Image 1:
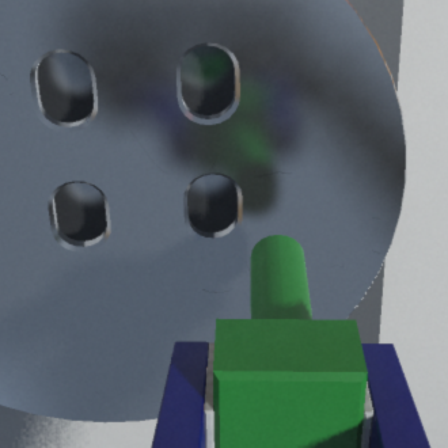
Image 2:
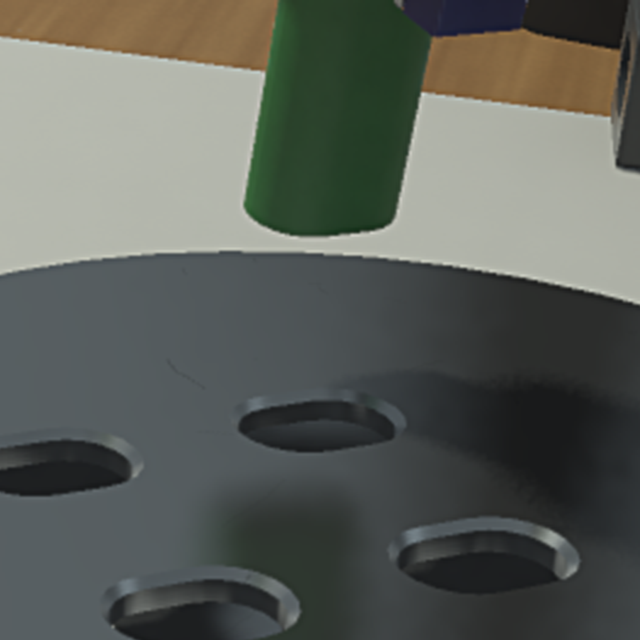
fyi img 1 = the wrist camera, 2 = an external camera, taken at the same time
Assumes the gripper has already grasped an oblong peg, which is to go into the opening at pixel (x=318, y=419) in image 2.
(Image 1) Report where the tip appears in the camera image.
(277, 267)
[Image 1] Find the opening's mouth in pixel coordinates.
(213, 208)
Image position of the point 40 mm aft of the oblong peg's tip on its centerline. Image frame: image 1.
(286, 404)
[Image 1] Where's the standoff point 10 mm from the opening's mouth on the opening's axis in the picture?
(215, 230)
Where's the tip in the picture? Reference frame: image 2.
(319, 209)
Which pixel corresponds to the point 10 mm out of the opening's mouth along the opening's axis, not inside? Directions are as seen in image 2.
(329, 333)
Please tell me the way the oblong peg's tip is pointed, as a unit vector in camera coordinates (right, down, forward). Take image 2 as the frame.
[-0.10, 0.82, 0.56]
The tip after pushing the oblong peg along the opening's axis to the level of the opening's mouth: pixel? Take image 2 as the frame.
(300, 364)
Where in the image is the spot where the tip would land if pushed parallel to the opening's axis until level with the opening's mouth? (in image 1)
(266, 224)
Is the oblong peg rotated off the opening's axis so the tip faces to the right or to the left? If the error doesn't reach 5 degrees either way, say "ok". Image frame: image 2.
ok
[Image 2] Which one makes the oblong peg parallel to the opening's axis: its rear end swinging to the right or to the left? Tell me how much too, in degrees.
left, 3 degrees
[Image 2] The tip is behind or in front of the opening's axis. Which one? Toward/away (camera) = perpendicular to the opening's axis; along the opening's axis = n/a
behind
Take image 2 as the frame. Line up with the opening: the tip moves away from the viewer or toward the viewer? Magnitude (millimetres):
toward, 14 mm
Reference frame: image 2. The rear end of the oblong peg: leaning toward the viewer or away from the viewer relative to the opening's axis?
toward
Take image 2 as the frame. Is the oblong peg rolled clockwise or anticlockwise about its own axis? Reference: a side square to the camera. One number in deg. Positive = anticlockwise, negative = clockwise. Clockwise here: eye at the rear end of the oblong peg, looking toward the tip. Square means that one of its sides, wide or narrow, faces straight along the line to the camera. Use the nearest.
+34
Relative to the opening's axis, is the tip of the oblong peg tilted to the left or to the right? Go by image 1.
right
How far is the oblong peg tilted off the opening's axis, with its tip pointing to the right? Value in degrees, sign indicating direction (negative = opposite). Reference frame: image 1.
+6
